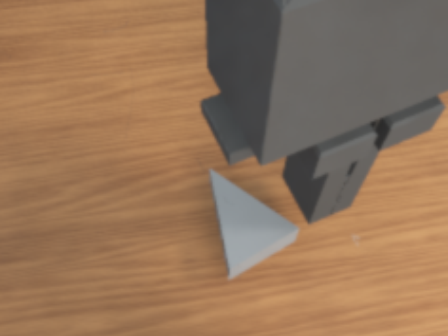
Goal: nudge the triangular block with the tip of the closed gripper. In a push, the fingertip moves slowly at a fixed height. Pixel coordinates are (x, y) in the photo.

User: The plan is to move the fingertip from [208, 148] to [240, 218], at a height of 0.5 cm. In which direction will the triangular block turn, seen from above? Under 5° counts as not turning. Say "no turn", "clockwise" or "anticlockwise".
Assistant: anticlockwise
